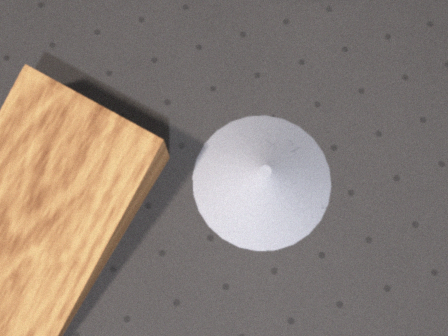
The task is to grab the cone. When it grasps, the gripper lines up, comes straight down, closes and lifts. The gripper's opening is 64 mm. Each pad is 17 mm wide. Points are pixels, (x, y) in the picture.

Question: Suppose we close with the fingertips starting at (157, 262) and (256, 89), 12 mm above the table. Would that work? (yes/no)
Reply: no
